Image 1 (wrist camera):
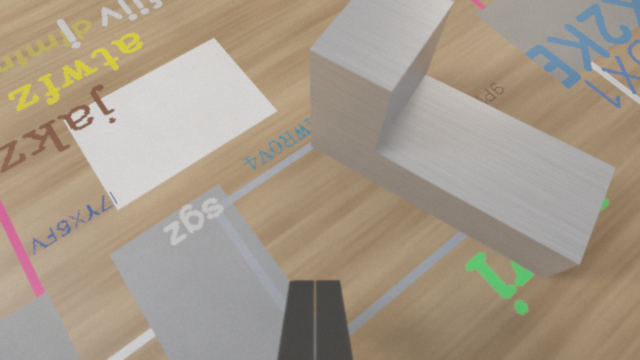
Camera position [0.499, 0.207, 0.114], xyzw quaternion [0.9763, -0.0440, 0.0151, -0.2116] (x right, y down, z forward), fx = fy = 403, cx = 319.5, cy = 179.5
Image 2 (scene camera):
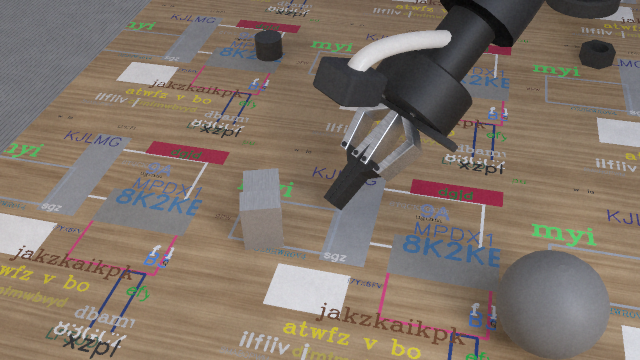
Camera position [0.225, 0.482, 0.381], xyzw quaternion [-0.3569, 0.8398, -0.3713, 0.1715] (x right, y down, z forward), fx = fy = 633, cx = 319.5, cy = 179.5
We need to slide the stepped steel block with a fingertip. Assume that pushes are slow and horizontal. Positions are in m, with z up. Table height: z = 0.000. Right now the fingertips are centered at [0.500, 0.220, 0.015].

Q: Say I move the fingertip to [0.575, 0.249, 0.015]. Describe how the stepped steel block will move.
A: It slides, and turns counterclockwise by about 30° (seen from above).

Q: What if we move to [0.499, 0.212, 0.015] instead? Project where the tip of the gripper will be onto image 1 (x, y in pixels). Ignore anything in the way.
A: [313, 339]

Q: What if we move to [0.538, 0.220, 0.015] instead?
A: [471, 291]
